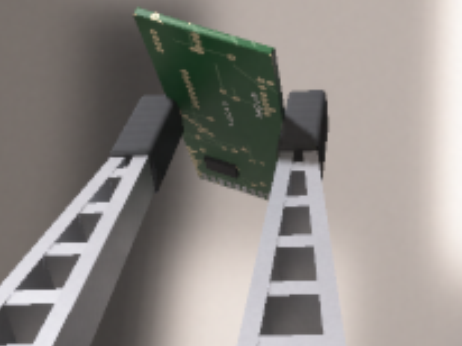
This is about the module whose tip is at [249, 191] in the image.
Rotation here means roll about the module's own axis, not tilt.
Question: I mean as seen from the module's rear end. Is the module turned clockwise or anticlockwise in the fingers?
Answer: clockwise
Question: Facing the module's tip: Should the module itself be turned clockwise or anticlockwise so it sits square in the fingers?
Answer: clockwise
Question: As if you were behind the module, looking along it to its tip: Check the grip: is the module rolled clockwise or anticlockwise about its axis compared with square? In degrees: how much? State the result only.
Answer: clockwise, 19°
